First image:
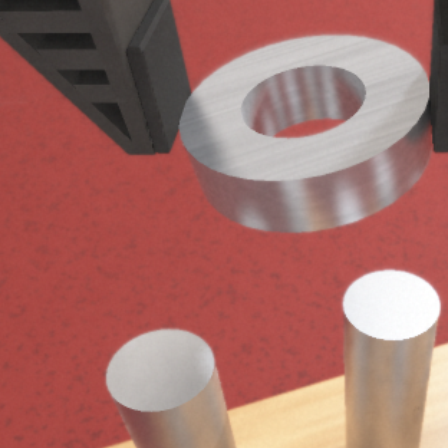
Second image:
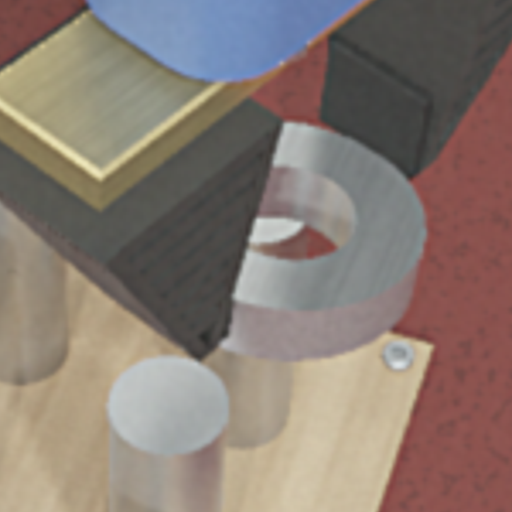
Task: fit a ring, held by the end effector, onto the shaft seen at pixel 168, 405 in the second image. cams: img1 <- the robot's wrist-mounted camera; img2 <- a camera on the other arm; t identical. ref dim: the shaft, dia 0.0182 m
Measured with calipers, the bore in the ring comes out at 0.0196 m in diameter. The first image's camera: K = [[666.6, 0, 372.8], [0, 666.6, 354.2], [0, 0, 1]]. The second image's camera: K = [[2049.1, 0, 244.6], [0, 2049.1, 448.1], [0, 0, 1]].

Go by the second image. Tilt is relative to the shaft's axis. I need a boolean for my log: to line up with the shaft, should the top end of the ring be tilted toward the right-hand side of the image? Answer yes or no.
no

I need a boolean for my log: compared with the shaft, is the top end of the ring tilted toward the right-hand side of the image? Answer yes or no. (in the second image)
yes

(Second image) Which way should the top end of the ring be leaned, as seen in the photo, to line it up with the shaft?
Left

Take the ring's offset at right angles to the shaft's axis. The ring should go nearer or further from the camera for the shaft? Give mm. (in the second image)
Nearer, 6.0 mm.

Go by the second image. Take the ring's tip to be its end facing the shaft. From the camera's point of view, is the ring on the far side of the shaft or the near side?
The far side

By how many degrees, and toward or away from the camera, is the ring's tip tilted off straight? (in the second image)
8 degrees, toward the camera.

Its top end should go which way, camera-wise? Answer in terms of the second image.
Toward the camera.

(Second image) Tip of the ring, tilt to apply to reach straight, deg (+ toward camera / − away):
-8°

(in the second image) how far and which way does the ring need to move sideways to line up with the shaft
14.6 mm left

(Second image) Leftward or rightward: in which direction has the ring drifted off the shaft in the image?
Rightward

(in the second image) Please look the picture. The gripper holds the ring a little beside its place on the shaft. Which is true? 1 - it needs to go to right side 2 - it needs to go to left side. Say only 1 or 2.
2
